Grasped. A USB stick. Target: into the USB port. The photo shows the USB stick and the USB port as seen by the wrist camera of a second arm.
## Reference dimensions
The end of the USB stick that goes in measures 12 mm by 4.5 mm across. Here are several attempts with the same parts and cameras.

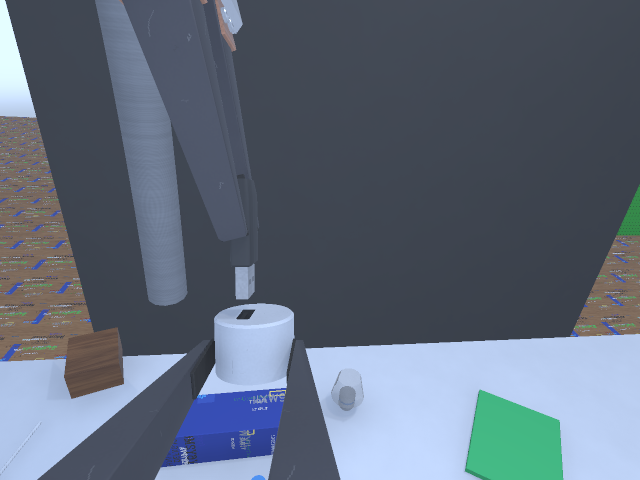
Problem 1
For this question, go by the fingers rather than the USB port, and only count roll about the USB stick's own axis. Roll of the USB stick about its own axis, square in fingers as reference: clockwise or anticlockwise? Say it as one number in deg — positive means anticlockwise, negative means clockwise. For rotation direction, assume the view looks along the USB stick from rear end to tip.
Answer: 0
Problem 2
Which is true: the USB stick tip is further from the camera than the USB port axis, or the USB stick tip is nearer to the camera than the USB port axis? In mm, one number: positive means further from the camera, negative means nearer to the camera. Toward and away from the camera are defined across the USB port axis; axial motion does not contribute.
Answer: 0.0
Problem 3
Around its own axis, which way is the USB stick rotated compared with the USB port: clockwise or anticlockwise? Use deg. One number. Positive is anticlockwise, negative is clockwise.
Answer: 0
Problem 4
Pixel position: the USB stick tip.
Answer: (245, 295)
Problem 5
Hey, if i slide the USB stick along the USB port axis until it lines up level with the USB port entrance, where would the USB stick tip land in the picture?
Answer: (246, 314)
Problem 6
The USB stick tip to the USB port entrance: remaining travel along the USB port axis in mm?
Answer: 7.0 mm

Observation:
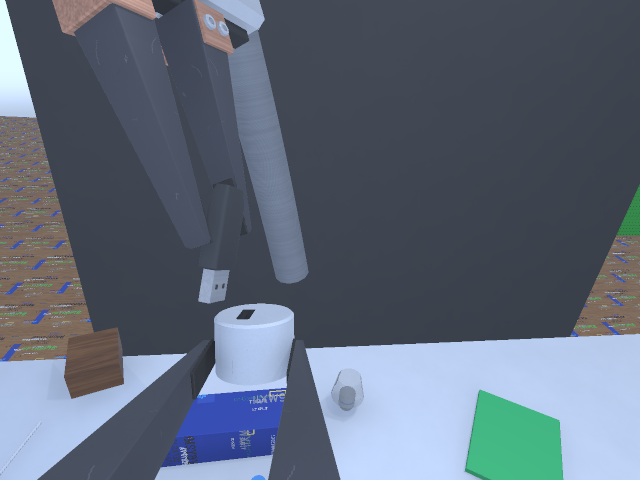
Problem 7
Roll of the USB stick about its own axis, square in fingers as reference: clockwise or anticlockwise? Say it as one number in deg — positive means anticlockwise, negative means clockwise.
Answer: 11
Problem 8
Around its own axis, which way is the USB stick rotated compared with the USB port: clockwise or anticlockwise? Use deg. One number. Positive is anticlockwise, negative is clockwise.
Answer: -12
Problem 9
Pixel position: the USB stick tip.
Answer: (211, 300)
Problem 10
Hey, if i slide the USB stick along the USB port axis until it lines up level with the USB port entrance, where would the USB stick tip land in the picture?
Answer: (212, 314)
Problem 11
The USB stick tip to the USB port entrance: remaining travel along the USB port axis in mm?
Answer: 5.2 mm

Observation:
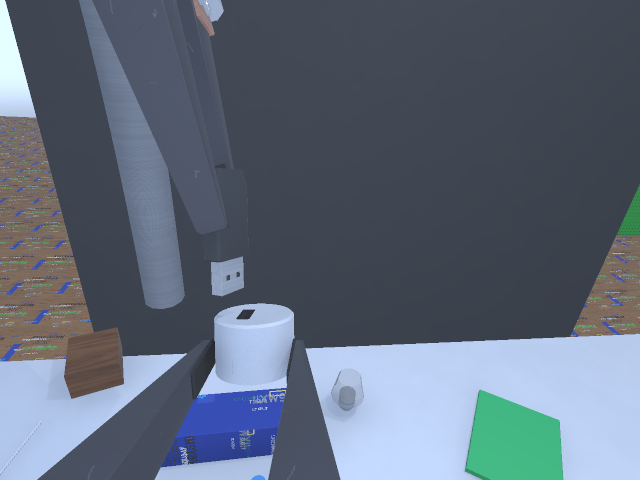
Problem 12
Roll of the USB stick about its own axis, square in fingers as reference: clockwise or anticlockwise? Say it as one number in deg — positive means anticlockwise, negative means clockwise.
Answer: -24
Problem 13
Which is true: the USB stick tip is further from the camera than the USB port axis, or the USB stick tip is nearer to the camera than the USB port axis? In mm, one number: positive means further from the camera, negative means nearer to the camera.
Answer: -5.4
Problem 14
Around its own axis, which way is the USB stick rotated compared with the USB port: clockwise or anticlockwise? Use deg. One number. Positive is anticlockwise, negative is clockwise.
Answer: -24
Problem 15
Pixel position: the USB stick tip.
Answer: (228, 291)
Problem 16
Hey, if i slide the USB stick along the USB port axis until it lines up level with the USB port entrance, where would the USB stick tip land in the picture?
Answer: (229, 319)
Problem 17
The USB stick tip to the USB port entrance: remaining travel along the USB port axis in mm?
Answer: 10.2 mm

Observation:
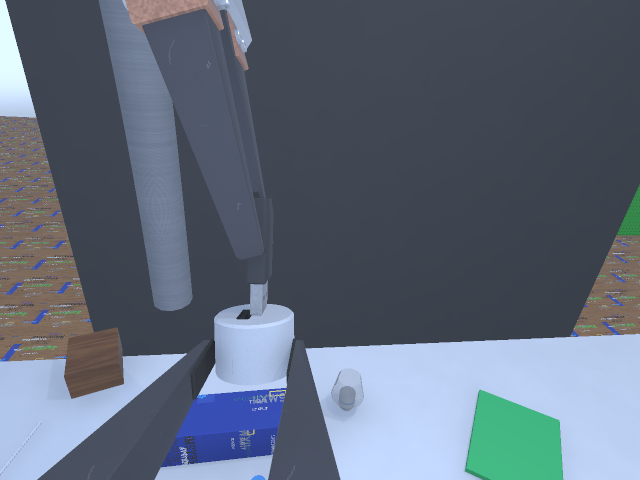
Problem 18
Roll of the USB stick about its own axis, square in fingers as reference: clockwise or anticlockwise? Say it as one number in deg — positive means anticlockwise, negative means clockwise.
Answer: 0
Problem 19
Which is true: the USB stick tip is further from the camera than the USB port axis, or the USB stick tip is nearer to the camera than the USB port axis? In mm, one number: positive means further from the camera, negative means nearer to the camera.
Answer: 2.9
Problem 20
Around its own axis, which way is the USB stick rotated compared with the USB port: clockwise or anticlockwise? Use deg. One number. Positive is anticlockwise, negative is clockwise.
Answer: 0
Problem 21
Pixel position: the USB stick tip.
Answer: (258, 310)
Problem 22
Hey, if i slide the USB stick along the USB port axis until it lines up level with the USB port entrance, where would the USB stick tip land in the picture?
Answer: (258, 311)
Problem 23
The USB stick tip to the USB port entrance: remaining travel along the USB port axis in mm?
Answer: 0.4 mm

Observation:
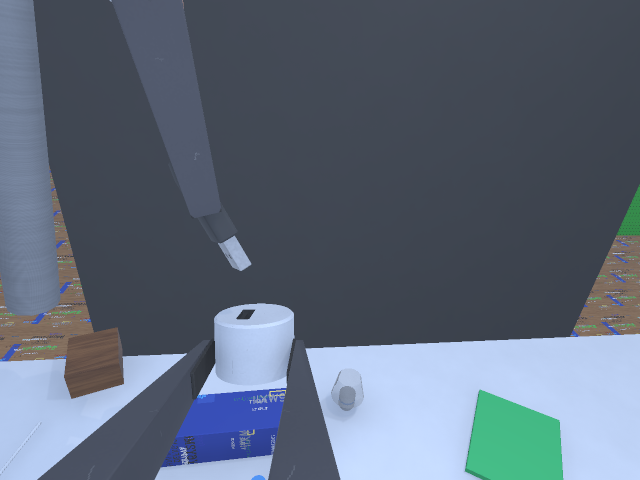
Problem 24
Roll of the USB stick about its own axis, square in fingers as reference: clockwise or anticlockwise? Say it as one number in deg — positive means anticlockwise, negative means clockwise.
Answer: 10
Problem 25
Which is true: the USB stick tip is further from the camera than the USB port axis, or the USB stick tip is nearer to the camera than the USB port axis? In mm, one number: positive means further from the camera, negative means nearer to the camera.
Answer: -2.9
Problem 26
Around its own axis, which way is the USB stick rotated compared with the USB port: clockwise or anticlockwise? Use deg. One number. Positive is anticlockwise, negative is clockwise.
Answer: 28
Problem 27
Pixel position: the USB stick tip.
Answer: (242, 266)
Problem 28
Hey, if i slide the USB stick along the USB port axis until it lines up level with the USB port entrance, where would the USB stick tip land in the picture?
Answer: (243, 316)
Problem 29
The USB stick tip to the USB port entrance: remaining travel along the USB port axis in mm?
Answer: 18.5 mm

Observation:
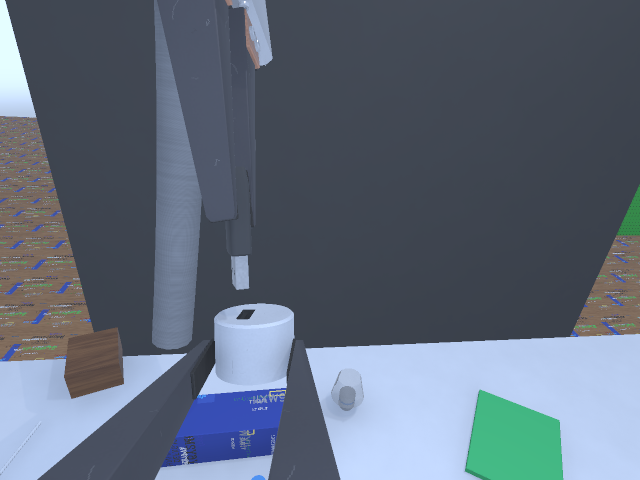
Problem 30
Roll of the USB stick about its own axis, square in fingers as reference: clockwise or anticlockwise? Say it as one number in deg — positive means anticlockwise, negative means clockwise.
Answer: 24
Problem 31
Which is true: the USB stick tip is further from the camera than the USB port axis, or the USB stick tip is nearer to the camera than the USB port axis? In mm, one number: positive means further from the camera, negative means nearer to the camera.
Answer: -1.4
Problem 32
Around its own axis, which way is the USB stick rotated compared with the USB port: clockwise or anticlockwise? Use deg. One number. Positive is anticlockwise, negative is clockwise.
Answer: 21
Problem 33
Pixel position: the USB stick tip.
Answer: (240, 286)
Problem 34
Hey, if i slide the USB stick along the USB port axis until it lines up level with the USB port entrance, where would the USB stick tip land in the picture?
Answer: (241, 315)
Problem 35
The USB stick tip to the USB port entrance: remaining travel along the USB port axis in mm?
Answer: 10.9 mm

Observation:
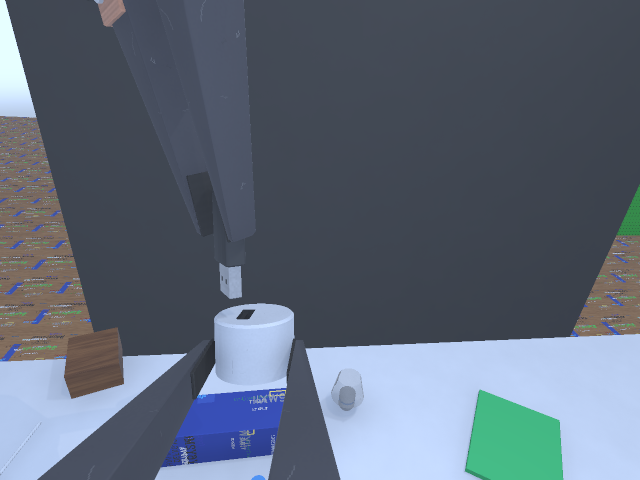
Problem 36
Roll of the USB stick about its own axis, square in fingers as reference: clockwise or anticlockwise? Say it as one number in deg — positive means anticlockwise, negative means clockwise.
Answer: -13
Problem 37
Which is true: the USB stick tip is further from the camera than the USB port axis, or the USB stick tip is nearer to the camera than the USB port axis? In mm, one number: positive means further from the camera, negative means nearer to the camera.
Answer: 1.6
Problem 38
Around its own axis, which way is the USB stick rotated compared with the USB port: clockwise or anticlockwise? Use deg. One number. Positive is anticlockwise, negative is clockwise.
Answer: 31
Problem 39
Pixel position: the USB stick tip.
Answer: (230, 294)
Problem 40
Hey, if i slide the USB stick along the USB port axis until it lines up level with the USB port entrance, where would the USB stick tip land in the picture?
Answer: (231, 313)
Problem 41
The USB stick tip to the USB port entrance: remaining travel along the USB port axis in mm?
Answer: 7.5 mm

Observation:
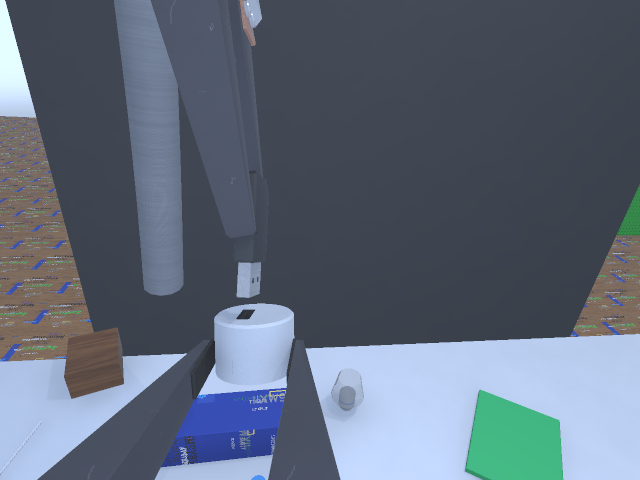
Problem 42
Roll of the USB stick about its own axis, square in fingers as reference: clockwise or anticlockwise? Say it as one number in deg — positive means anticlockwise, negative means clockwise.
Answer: -7
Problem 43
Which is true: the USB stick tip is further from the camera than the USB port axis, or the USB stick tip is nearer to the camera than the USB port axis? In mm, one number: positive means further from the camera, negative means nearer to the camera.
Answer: -5.9
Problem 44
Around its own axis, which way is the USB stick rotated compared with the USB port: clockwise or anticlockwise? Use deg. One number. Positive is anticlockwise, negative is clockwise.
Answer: -7
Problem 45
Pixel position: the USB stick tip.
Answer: (248, 295)
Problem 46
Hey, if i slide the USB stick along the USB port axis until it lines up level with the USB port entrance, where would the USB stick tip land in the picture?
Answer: (248, 318)
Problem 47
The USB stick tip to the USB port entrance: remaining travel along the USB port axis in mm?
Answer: 8.4 mm
